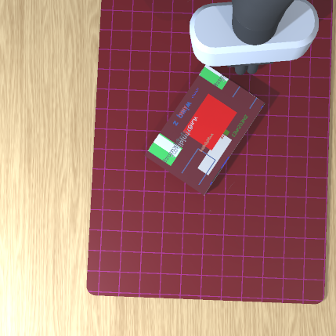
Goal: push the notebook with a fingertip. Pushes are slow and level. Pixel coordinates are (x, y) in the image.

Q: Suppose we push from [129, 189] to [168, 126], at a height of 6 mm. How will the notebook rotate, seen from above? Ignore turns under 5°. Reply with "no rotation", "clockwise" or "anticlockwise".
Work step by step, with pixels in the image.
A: In the image, it goes mostly up.
The center of mass is at [205, 129].
The push's line passes left of the center of mass.
Pushing up, left of the center of mass, turns it clockwise.
Answer: clockwise
